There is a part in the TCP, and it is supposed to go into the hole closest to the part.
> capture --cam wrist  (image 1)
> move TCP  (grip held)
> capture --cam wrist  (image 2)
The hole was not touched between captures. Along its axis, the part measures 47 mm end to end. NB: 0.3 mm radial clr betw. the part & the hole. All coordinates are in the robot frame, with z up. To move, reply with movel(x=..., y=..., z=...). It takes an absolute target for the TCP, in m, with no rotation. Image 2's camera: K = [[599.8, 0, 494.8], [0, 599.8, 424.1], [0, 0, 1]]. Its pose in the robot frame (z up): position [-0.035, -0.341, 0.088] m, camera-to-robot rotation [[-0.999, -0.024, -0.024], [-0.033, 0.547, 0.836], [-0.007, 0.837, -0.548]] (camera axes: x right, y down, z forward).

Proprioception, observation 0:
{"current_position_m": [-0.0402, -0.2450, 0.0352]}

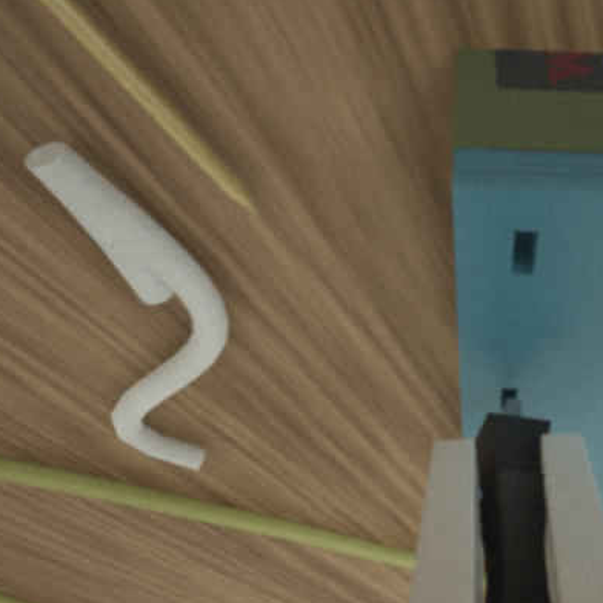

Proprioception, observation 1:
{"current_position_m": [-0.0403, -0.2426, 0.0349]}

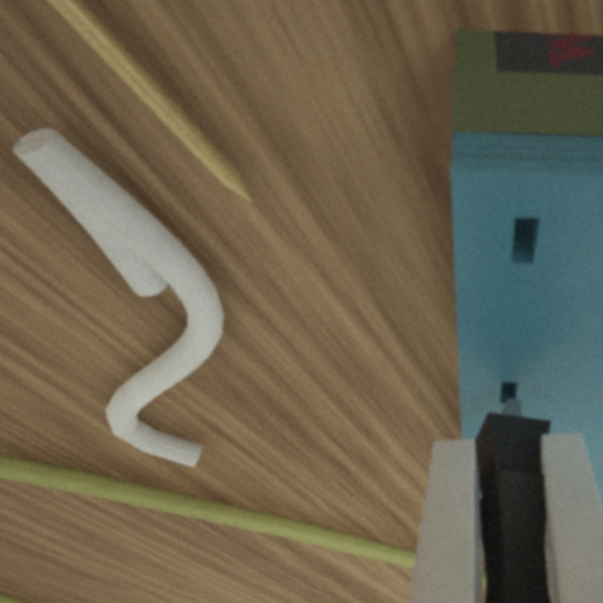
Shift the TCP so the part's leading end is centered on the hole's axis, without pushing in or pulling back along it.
movel(x=-0.0403, y=-0.2426, z=0.0349)

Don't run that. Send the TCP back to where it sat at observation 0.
movel(x=-0.0402, y=-0.2450, z=0.0352)

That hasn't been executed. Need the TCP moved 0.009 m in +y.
movel(x=-0.0403, y=-0.2336, z=0.0349)
